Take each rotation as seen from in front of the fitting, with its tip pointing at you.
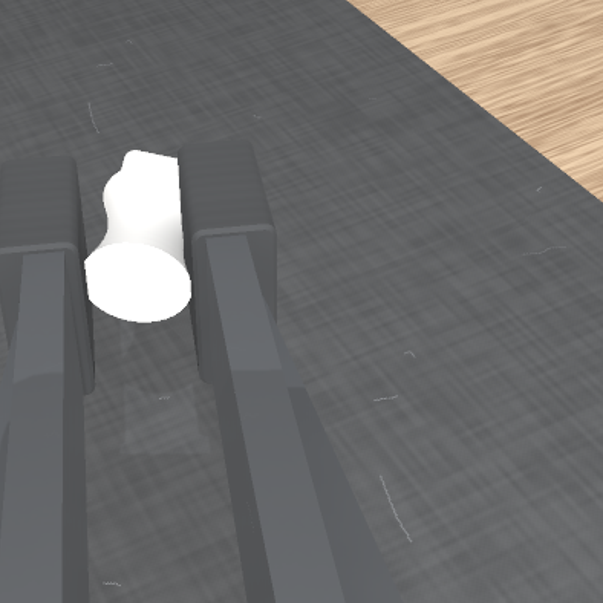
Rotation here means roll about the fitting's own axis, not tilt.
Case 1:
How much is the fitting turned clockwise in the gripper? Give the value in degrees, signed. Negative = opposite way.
-14
